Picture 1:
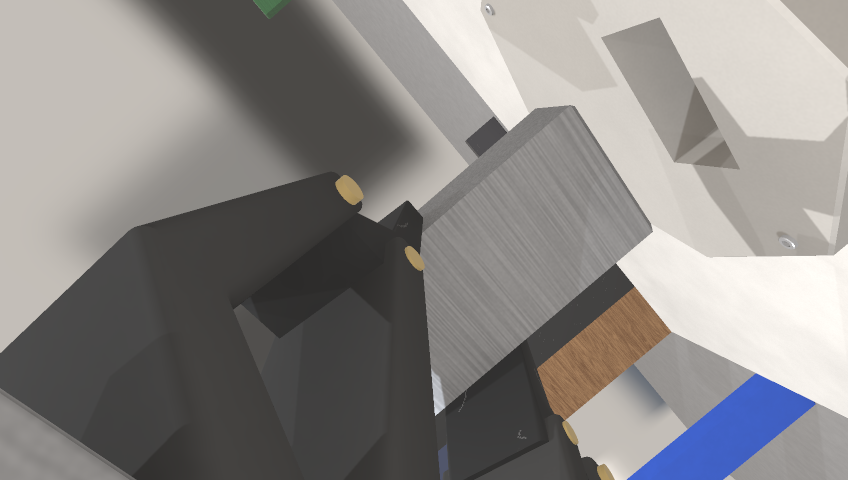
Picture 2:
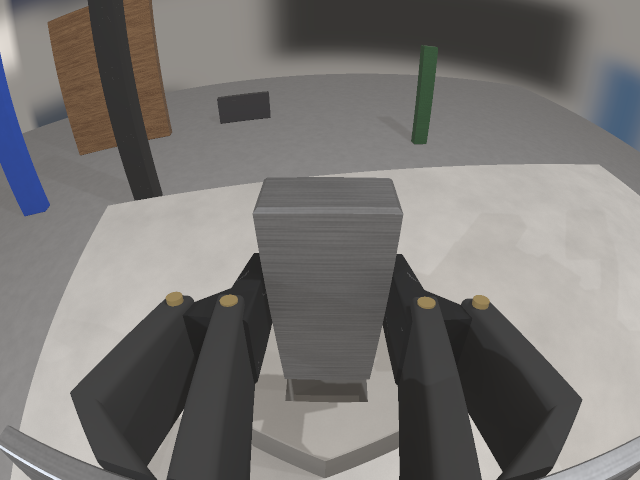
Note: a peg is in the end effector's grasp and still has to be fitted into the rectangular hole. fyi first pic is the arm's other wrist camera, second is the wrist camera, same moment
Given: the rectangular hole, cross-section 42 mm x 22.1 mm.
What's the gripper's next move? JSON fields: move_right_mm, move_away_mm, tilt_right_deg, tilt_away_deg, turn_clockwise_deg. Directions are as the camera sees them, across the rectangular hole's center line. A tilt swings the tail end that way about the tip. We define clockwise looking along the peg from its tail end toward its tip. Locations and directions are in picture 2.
{"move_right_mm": -0.1, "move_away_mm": 1.8, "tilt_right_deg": 0, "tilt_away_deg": 0, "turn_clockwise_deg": 0}
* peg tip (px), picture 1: (596, 165)
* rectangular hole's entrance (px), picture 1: (667, 101)
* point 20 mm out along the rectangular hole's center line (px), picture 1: (606, 153)
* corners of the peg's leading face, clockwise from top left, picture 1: (543, 108), (574, 106), (651, 223), (613, 211)
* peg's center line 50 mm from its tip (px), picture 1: (443, 296)
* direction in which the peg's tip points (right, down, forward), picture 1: [0.76, -0.65, -0.03]
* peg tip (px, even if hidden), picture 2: (327, 364)
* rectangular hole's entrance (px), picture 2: (326, 383)
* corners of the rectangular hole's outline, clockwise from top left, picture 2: (288, 364), (365, 365), (367, 401), (285, 400)
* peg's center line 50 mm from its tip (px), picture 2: (327, 293)
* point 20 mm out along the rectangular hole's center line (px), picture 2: (327, 365)
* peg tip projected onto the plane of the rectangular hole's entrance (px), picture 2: (326, 386)
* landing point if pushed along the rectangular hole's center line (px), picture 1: (672, 100)
